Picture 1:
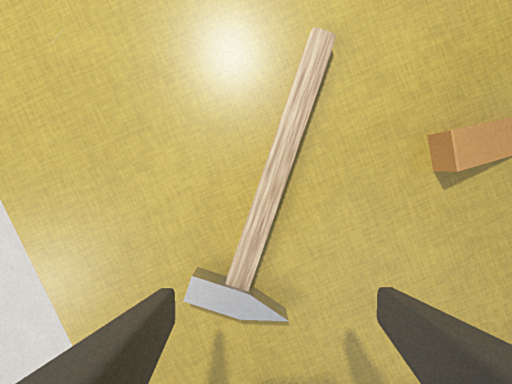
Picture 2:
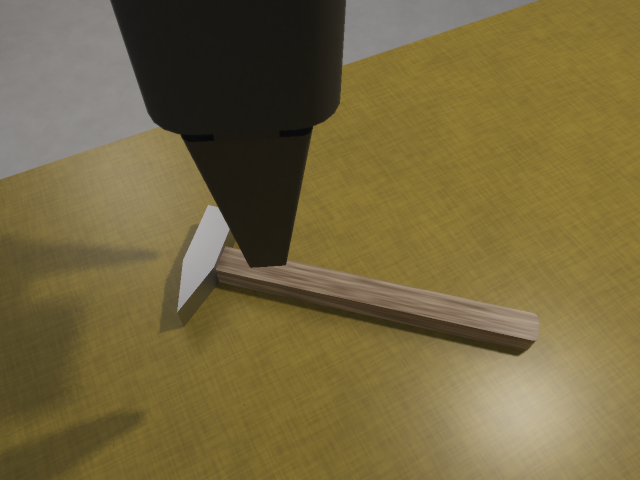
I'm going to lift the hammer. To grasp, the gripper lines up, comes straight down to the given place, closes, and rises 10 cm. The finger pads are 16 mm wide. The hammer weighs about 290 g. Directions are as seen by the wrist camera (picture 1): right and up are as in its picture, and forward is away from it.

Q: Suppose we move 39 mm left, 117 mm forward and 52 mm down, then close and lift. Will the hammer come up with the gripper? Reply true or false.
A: false

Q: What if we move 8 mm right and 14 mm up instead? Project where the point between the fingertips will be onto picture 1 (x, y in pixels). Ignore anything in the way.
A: (294, 272)

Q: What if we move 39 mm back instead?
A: (285, 356)

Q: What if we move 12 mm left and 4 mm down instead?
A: (249, 313)

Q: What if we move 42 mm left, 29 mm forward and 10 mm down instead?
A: (194, 302)

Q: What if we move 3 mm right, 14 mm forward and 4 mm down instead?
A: (280, 302)

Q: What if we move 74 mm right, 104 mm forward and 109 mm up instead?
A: (359, 116)

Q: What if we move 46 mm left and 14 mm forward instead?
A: (179, 293)

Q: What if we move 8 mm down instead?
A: (276, 323)
